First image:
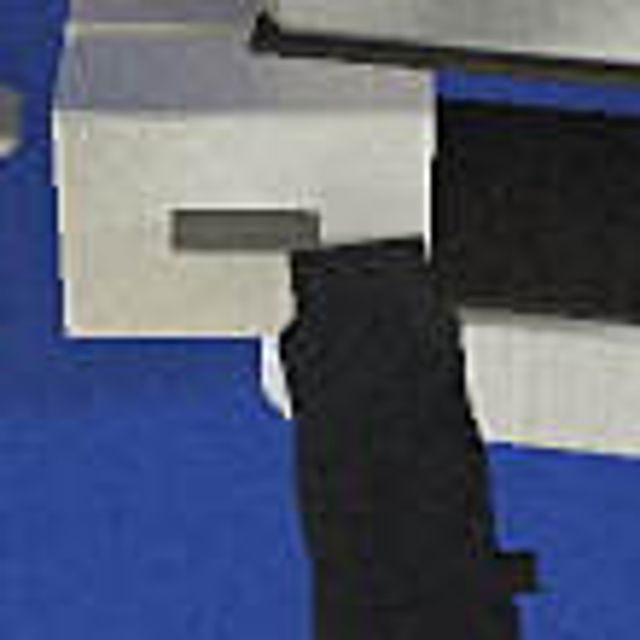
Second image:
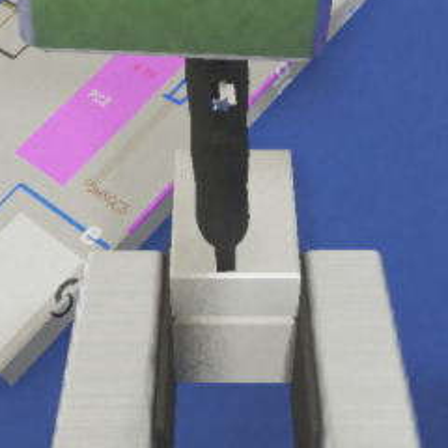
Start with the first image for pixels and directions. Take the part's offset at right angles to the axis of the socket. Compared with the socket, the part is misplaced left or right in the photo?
Right
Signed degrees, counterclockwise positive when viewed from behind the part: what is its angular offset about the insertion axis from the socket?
+5
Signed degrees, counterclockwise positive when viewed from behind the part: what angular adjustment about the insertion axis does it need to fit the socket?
-5
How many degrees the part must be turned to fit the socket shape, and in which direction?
5° clockwise
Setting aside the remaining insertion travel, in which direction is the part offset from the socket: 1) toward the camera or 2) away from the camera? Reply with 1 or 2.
2
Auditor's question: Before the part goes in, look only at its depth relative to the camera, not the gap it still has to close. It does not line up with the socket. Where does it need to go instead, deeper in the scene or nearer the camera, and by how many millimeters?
Nearer the camera, 1.1 mm
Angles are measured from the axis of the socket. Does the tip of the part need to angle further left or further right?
Further right
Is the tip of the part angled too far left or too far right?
Too far left
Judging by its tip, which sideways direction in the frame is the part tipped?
Left
